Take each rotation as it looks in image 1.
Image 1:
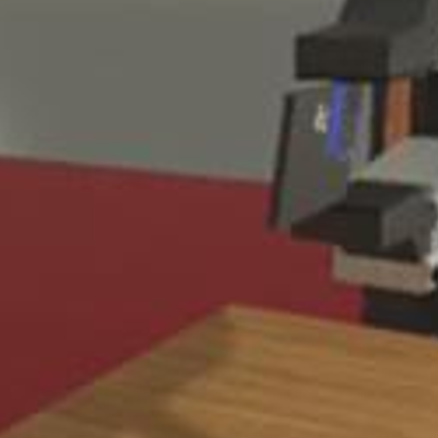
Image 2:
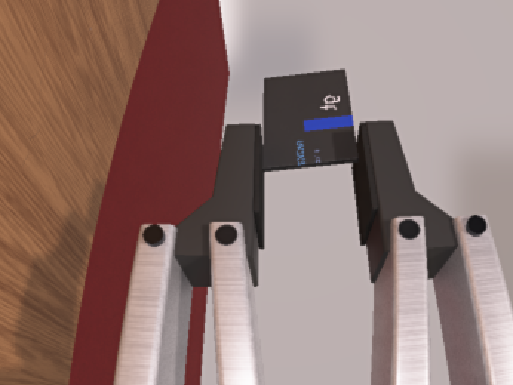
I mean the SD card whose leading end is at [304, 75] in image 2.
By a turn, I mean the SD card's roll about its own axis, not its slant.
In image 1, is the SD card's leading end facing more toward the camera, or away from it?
toward
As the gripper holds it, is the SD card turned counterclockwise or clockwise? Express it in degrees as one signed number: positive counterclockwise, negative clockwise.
-8
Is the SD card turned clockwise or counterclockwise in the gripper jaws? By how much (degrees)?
8° clockwise
